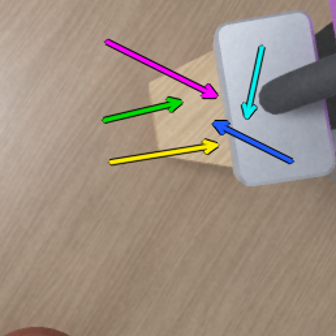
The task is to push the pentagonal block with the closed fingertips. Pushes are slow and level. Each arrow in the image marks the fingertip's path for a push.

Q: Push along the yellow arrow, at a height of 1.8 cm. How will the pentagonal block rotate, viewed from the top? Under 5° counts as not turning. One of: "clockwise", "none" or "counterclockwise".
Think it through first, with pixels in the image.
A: The push goes from (111, 162) to (215, 145).
In the image, it goes mostly right.
The center of mass is at (202, 113).
The push's line passes below the center of mass.
Pushing right, below the center of mass, turns it counterclockwise.
Answer: counterclockwise
